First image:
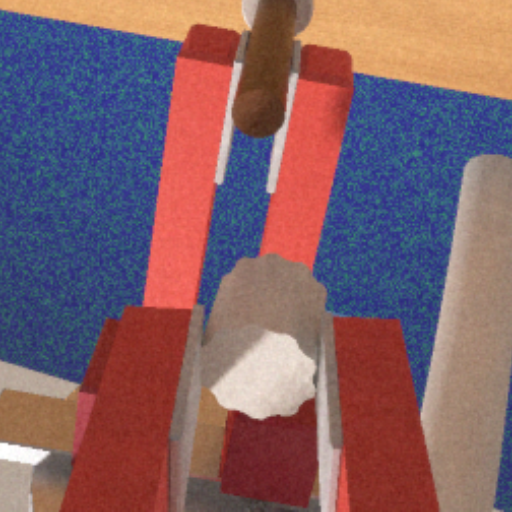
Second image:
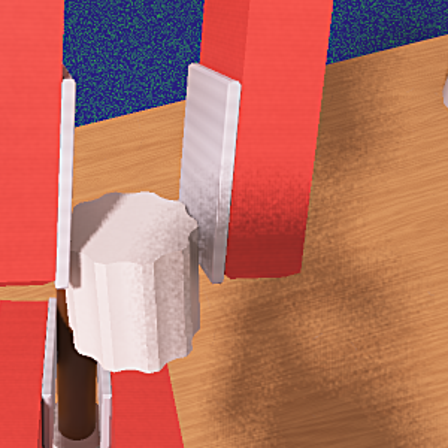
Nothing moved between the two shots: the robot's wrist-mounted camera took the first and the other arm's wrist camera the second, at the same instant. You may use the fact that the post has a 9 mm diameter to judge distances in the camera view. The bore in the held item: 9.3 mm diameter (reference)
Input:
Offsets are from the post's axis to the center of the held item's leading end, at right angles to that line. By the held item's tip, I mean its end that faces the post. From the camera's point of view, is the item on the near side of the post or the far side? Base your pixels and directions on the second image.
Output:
The near side.

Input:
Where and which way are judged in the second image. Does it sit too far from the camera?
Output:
No.

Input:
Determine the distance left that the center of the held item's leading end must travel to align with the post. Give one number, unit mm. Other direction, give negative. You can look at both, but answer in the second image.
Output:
+10

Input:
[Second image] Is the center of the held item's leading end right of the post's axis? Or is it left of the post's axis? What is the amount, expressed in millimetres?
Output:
10 mm right

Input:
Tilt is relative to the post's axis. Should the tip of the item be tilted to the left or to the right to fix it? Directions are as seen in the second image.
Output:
The tip should be tilted to the left.

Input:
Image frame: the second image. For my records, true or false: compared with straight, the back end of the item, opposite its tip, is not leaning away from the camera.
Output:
True

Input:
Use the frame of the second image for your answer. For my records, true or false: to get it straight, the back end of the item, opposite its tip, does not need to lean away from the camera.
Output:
False

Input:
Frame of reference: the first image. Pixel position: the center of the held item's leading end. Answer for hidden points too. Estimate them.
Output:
(273, 298)

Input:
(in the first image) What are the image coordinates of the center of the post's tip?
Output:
(258, 114)

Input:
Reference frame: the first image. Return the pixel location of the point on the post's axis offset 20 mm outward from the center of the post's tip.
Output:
(246, 180)

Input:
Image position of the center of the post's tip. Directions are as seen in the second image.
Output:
(77, 229)

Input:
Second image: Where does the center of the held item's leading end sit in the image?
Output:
(133, 323)

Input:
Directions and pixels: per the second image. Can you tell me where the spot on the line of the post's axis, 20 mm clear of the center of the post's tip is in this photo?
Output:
(77, 139)

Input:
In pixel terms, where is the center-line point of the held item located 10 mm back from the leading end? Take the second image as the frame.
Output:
(129, 266)

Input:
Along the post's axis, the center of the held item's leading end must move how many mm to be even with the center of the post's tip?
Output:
4 mm

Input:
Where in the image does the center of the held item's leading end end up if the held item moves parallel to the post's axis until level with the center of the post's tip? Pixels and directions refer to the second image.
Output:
(133, 343)

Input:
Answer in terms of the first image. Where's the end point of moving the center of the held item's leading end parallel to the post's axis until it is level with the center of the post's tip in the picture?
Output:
(274, 284)

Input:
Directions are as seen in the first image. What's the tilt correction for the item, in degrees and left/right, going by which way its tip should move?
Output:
5° left

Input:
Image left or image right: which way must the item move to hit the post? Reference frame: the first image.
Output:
Image left

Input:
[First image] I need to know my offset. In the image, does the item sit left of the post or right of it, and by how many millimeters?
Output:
Right of it, 7 mm
